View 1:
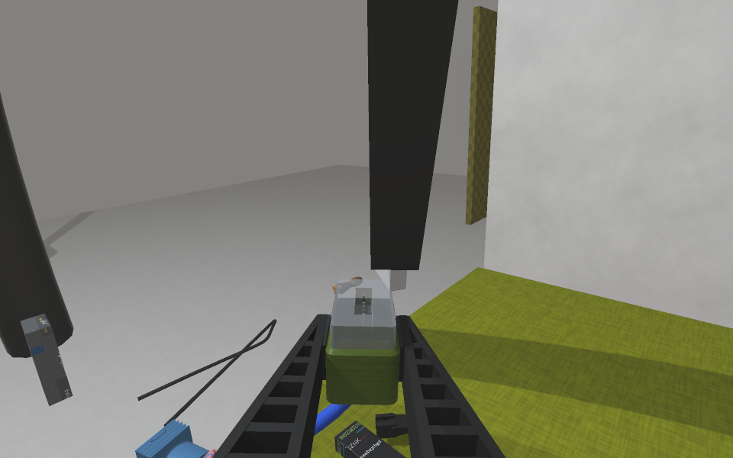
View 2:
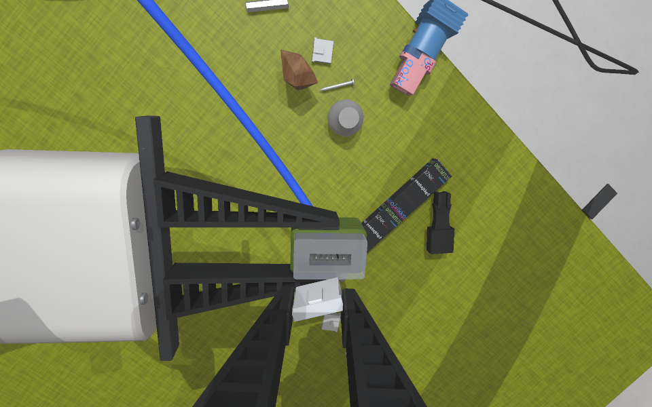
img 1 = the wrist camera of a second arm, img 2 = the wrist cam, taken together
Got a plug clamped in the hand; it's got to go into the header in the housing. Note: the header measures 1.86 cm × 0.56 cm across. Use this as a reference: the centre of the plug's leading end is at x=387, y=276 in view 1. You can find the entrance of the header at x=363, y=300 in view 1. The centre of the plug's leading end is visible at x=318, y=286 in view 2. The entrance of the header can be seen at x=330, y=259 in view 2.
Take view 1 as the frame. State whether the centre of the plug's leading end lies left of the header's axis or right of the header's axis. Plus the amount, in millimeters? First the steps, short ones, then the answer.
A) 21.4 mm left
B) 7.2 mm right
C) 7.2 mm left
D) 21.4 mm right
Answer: Leading end at x=387, y=276, header at x=363, y=300
Gap along the axis ≈ 11.4 mm
Pushed straight in, it lands at x=385, y=309
Its miss has a component of 22.3 px right
Scale that way ≈ 3.09 px/mm
Offset = 22.3 / 3.09 = 7.2 mm
=> B
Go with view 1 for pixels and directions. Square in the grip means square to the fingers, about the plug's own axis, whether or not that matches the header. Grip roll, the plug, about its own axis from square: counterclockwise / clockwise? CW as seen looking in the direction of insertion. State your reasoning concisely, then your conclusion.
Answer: Across its leading end, its midline runs from x=379, y=277 to x=394, y=274
Square in the fingers, that would run from x=378, y=275 to x=395, y=276
So it's rolled about 17° counterclockwise
=> counterclockwise
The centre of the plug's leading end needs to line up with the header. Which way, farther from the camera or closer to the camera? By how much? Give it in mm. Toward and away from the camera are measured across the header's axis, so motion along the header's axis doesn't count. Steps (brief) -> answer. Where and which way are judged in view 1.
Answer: View 1: leading end at x=387, y=276, header at x=363, y=300
View 2: leading end at x=318, y=286, header at x=330, y=259
Let g be the gap along the axis, d the offset away from view 1's camera, and s the offset to the right in view 1
s ≈ 7.2 mm
In view 1 it looks 7.5 mm out along the axis: 0.89 g + 0.46 d - 0.01 s = 7.5
In view 2 it looks -7.3 mm across the axis (right is positive): 0.96 d - 0.28 s = -7.3
Solving: g = 11.4 mm, d = -5.5 mm
=> farther, 5.5 mm
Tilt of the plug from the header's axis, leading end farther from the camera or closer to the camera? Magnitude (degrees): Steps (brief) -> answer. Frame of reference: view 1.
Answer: If it were straight, the plug would be seen about 66° from end-on
It's seen about 61° from end-on
Its back end leans 66 - 61 = 5° closer to the camera, so its leading end points farther from the camera
=> farther, 5°
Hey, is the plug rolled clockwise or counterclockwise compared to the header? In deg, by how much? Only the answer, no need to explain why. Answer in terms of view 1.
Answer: counterclockwise, 17°
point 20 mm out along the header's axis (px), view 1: x=364, y=243
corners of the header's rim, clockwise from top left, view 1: x=356, y=287, x=371, y=287, x=372, y=314, x=354, y=314
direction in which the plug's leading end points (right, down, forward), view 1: [-0.02, 0.92, 0.38]
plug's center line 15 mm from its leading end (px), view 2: x=317, y=307
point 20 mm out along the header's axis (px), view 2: x=335, y=281
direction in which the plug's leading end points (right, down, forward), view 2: [0.00, -0.28, 0.96]
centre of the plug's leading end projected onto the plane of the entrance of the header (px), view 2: x=316, y=274
